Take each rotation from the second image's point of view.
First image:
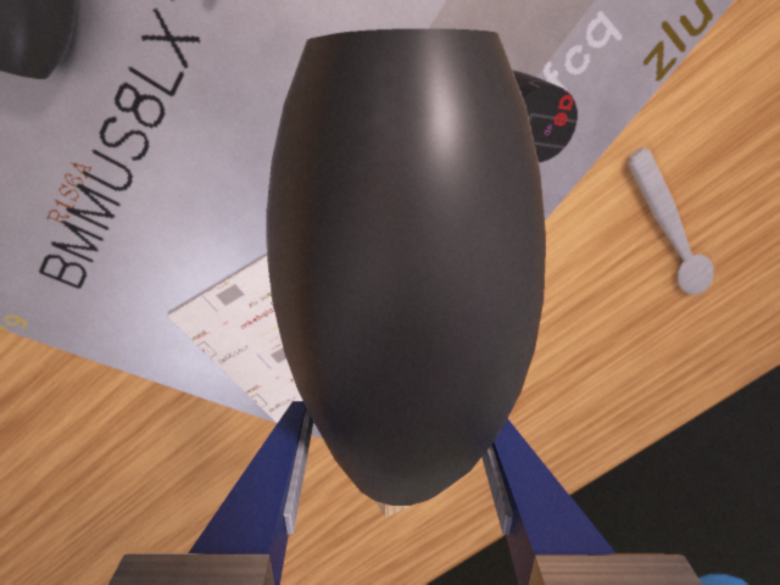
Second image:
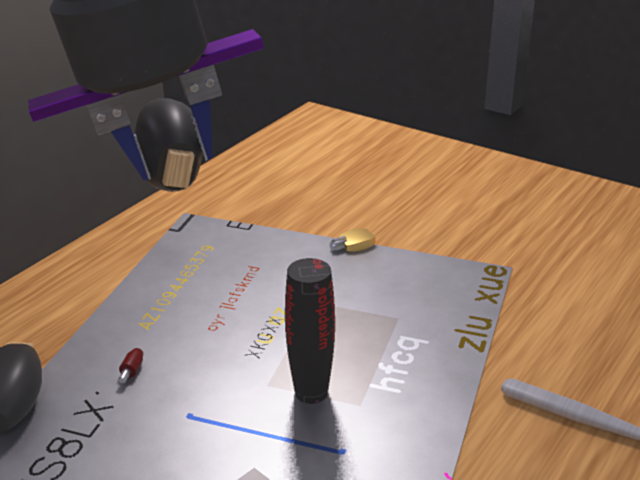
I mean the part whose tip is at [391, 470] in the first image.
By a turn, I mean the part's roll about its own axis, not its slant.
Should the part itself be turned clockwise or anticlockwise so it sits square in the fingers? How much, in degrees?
27° anticlockwise
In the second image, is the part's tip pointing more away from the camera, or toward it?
toward
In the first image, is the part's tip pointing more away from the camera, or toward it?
away
